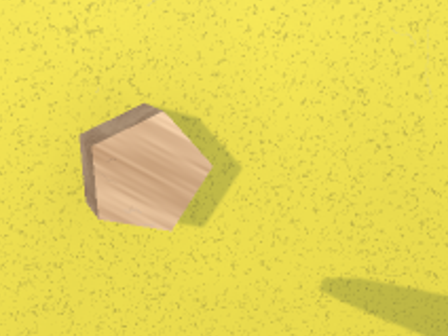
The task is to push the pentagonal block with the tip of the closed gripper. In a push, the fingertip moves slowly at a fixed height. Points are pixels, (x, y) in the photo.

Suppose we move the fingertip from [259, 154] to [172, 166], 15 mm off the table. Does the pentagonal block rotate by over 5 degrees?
No
